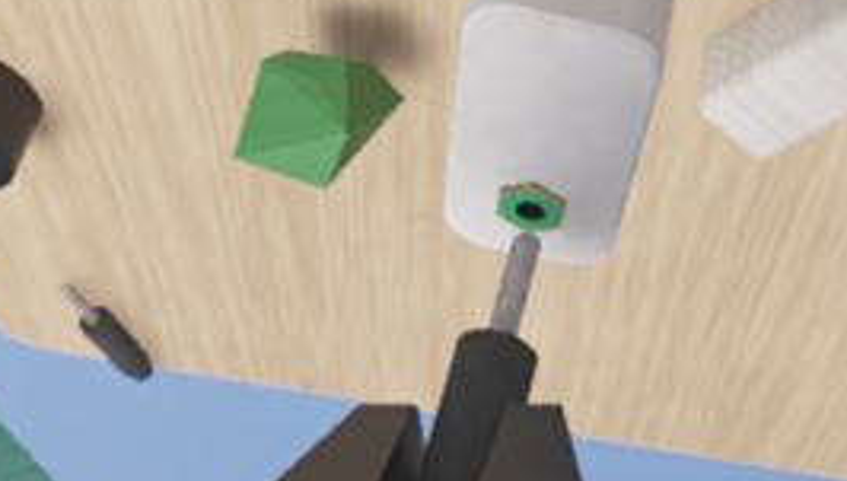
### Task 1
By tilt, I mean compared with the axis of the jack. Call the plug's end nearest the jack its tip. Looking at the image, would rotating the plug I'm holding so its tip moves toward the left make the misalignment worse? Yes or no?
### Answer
No
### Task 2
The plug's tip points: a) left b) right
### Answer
b
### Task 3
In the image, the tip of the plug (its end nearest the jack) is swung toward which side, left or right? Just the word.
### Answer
right
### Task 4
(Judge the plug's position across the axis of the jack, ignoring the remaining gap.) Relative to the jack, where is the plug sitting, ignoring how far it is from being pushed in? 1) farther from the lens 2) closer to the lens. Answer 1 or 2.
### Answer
2
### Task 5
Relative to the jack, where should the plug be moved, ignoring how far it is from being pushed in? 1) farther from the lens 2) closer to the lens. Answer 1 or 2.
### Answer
1
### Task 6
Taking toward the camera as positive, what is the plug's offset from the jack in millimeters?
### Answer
4.5 mm
